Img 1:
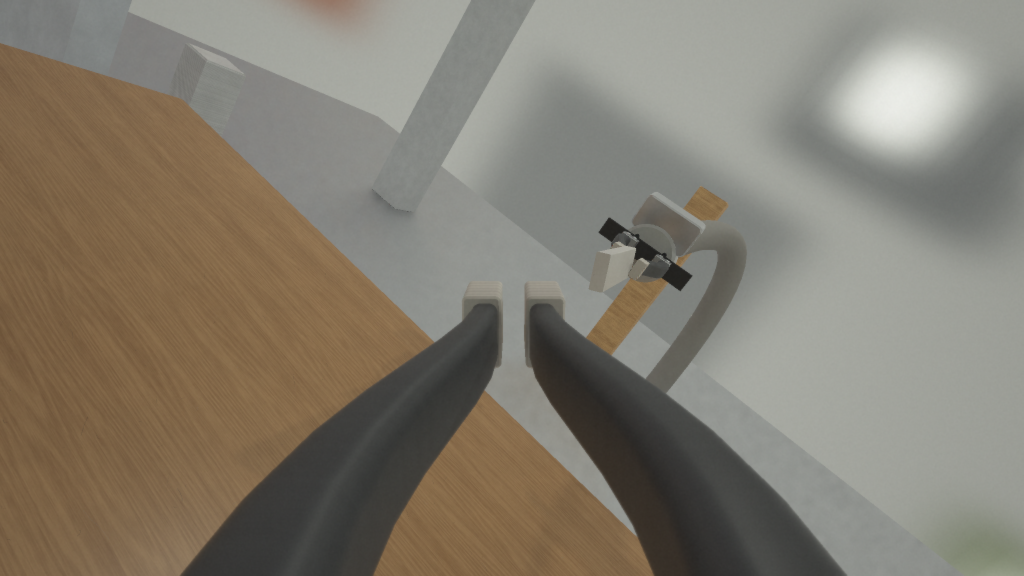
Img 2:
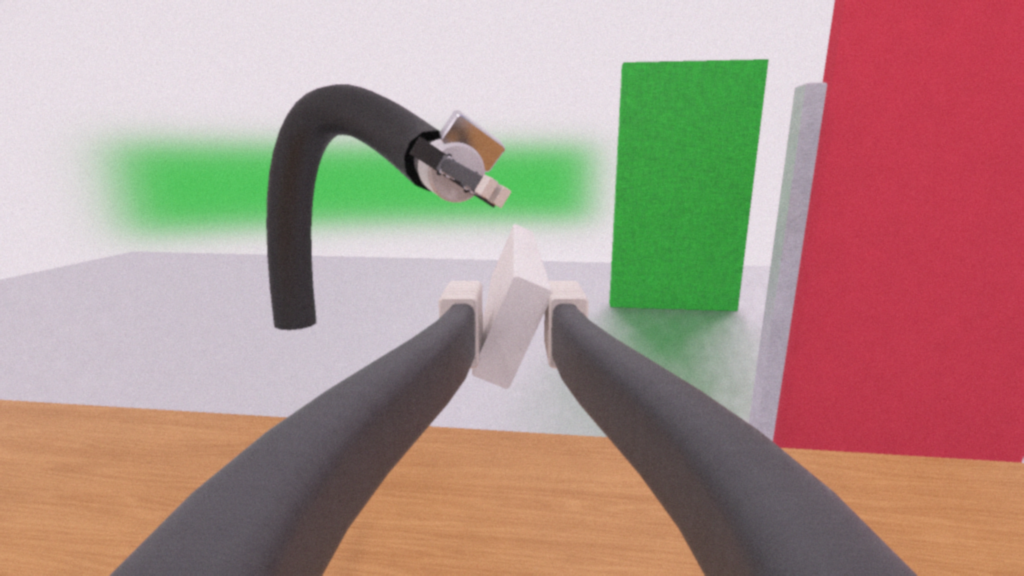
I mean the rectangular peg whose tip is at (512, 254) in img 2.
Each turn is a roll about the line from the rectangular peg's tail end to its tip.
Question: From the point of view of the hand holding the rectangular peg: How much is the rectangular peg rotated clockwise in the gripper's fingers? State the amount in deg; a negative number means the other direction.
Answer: 23
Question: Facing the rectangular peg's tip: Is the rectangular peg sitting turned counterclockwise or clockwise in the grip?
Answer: counterclockwise
